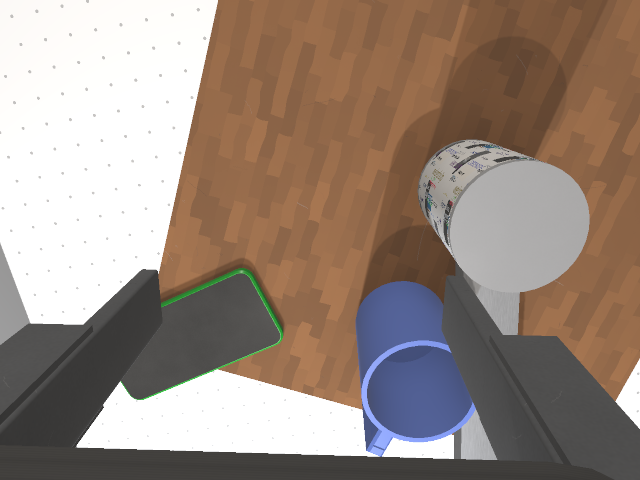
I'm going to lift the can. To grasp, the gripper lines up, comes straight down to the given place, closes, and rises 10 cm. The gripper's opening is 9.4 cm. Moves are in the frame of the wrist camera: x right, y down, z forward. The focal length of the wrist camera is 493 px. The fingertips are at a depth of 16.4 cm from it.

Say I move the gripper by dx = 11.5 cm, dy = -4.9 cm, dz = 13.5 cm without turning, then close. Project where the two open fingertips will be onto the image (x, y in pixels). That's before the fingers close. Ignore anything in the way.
(420, 191) and (576, 193)

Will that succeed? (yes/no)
yes

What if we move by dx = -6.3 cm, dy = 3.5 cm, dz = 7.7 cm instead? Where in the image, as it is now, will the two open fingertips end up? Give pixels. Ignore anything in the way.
(82, 348) and (273, 353)

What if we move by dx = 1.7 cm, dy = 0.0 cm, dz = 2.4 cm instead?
(226, 289) and (473, 294)
